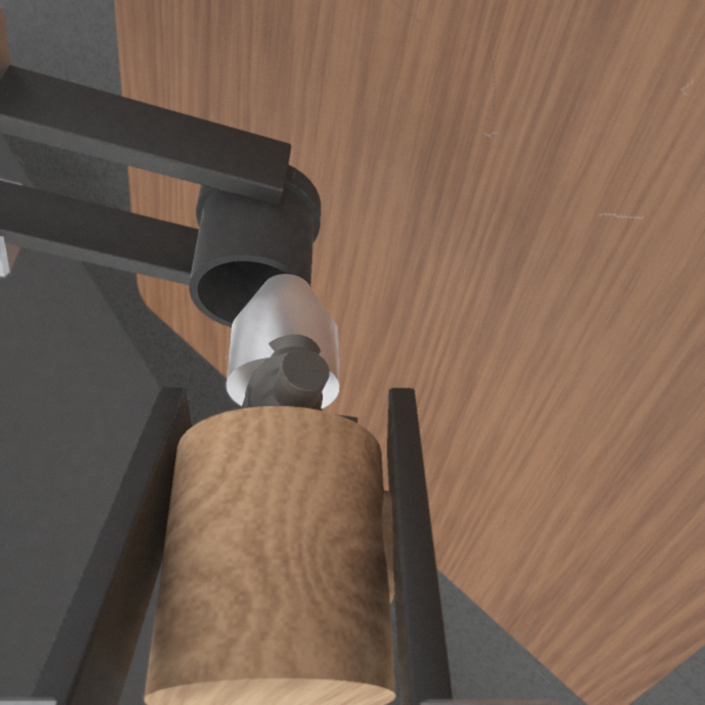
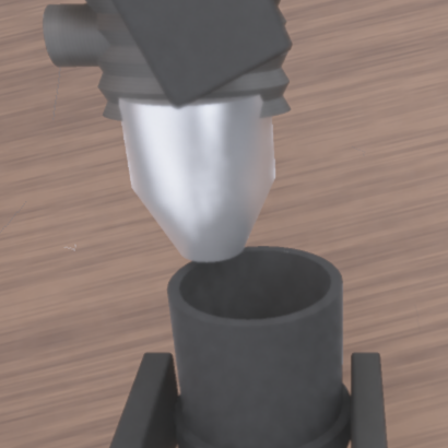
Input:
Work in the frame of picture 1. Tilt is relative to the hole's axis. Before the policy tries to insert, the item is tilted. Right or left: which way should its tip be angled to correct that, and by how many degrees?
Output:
Right, 2 degrees
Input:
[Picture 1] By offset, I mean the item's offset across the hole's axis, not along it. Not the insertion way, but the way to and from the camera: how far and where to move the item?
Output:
6.2 mm farther from the camera
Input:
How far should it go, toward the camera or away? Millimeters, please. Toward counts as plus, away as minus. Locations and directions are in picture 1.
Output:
-6.2 mm
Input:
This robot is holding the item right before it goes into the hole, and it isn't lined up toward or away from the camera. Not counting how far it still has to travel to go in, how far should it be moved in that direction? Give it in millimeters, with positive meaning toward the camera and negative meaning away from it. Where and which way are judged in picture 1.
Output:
-6.2 mm
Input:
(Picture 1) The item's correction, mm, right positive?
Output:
-7.4 mm
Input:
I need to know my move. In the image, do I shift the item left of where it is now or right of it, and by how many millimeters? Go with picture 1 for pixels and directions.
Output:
Left of it, 7.4 mm
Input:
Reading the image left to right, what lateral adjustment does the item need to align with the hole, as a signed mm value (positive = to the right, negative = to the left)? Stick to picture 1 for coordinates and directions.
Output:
-7.4 mm
